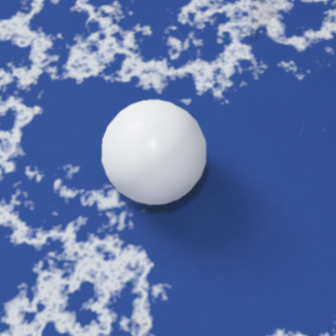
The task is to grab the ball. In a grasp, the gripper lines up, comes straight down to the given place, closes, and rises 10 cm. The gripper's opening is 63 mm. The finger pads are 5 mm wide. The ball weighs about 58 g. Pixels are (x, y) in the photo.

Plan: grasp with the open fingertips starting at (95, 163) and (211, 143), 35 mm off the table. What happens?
It's held firmly, and lifts cleanly.
